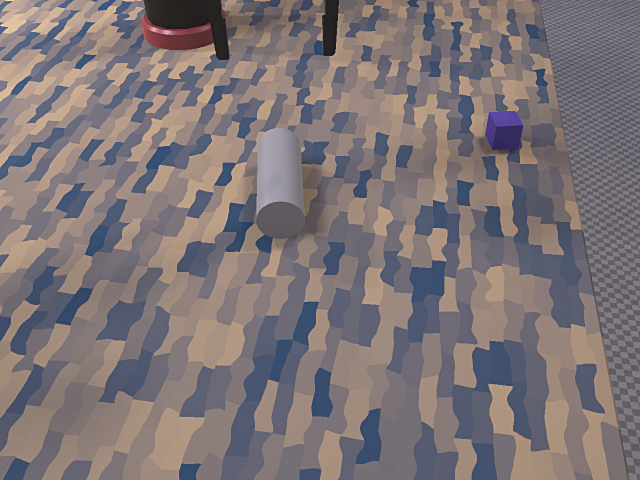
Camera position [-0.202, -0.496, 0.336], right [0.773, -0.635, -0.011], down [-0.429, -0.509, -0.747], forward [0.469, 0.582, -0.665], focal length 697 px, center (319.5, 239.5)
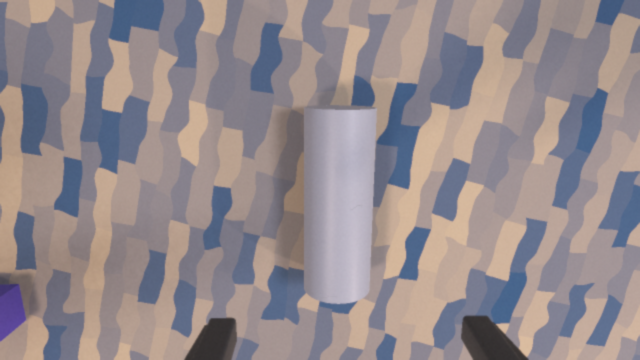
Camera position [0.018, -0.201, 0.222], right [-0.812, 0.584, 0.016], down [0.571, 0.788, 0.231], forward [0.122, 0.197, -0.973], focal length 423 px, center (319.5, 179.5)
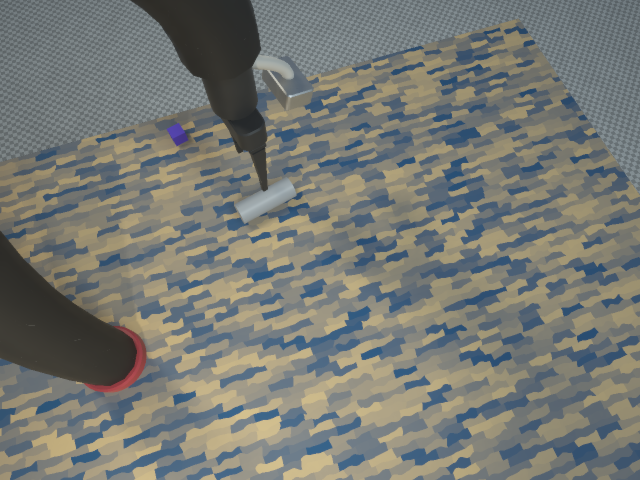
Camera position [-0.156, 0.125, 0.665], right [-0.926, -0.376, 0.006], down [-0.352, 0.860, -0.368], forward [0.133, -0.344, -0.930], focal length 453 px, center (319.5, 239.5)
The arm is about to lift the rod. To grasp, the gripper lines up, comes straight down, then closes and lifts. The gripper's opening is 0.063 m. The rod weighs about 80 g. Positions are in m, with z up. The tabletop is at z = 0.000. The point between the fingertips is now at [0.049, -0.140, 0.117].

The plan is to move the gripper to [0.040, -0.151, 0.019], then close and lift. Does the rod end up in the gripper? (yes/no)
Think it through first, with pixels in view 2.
Open fingertips: [272, 191] and [398, 191]
Their height above the table: 0.019 m
Way in: clear.
The fingers overlap it by 0.015 m from their tips.
Width at the pads: 0.033 m
Once gripped, the pads press on it about 5° from head-on.
Weight: about 80 g
Center of mass: [338, 201], 0.006 m horizontally from the middle of where it's gripped
The pads can hold that.
Answer: yes

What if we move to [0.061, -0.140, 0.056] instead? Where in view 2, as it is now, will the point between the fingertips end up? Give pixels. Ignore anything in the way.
[314, 261]

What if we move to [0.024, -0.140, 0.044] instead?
[383, 203]

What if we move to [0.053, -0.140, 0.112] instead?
[338, 324]

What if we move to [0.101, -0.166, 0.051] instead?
[205, 262]
